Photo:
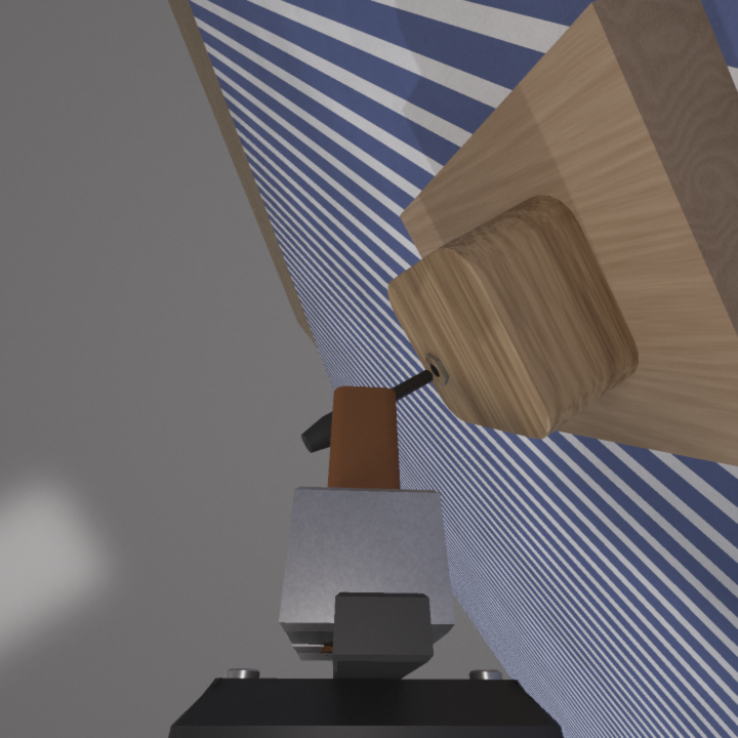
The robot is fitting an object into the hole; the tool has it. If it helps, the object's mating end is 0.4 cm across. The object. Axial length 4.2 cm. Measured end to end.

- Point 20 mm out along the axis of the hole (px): (378, 405)
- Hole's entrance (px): (434, 370)
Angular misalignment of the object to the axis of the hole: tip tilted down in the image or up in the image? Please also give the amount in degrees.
Down, 3°
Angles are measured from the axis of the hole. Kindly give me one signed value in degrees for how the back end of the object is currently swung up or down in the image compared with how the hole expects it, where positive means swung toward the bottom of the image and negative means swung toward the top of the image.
-3°
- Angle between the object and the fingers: 54°
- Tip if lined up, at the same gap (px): (429, 373)
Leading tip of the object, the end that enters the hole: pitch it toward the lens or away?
Toward the lens
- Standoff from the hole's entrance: 1.8 mm
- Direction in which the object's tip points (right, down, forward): [0.81, -0.41, 0.41]
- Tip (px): (429, 374)
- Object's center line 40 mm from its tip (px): (312, 440)
